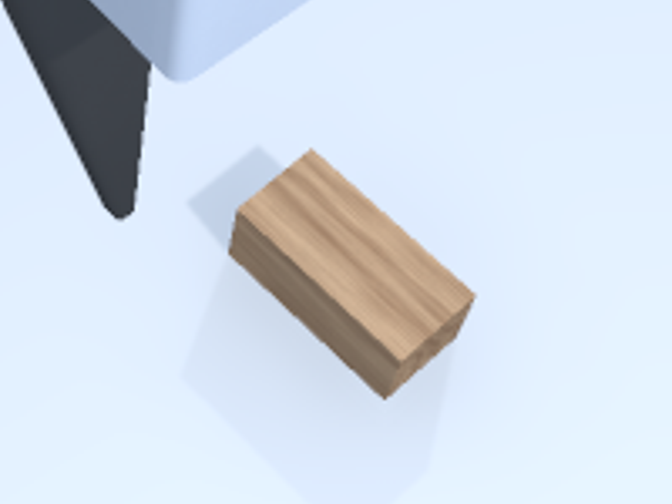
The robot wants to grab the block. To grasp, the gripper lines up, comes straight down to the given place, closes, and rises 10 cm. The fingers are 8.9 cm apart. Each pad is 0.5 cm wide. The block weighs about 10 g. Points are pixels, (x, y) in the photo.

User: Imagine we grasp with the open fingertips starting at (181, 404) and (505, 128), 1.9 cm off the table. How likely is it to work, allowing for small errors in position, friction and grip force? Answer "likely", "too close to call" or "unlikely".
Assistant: too close to call
